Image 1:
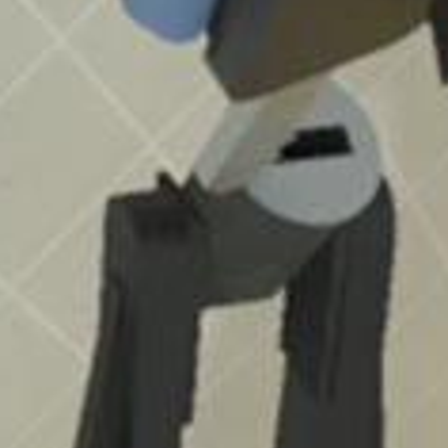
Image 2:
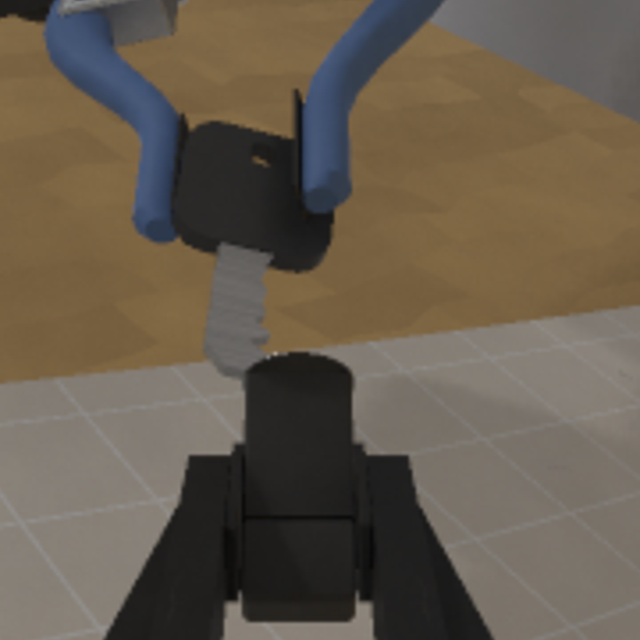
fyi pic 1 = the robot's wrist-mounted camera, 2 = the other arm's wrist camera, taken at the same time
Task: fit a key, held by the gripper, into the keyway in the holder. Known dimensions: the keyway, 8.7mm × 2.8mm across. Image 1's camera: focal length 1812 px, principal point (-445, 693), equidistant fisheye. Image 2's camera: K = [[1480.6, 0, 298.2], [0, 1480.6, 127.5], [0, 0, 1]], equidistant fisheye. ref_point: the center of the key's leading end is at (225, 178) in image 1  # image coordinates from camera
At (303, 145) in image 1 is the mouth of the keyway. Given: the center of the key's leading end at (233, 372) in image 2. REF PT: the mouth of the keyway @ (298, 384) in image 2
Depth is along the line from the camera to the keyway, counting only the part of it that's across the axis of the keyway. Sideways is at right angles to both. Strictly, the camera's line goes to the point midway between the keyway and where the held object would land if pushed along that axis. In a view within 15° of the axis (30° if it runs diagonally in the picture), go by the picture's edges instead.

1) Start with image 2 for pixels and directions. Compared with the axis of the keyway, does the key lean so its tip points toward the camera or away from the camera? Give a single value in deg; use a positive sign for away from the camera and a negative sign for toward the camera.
-3

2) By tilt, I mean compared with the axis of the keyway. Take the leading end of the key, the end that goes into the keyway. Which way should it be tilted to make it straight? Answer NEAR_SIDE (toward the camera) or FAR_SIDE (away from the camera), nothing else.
FAR_SIDE
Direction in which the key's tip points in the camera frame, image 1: [0.00, 0.21, 0.98]

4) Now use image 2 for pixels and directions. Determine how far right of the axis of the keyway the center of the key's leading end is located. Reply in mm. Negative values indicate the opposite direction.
-8.0
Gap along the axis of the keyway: 0.3 mm
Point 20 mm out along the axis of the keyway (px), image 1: (387, 29)
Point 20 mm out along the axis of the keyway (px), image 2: (298, 254)
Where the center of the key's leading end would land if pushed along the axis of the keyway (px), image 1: (224, 180)
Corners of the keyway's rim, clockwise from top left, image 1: (251, 135), (344, 124), (354, 154), (261, 166)

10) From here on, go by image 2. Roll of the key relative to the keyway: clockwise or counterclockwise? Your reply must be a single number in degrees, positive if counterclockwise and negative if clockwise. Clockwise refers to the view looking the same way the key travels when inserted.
+15

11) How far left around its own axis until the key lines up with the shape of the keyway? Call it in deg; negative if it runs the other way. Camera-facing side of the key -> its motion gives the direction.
+15
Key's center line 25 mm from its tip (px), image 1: (340, 10)

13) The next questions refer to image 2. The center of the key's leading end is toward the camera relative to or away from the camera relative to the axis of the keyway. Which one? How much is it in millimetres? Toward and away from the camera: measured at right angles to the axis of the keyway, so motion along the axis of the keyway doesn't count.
Toward, 1.9 mm
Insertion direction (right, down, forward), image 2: [0.00, 0.74, -0.68]
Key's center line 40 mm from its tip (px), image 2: (262, 140)

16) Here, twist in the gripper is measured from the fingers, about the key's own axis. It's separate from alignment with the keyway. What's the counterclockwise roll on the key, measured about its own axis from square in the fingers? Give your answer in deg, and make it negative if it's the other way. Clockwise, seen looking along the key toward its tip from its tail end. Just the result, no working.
+30
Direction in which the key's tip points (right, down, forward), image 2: [-0.07, 0.69, -0.72]
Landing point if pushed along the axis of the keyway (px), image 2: (233, 374)

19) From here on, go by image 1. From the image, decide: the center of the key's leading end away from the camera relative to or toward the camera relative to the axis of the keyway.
Toward

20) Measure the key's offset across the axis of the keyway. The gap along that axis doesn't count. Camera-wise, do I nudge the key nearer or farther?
farther
